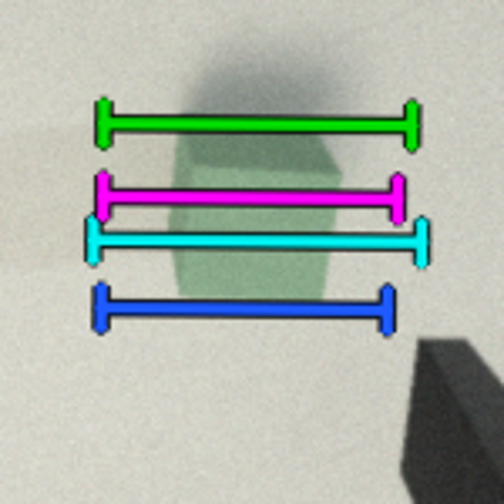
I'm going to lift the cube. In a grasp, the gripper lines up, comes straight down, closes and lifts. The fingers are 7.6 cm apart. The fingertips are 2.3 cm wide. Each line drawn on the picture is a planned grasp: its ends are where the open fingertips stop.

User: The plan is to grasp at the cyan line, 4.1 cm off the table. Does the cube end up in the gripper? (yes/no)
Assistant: no
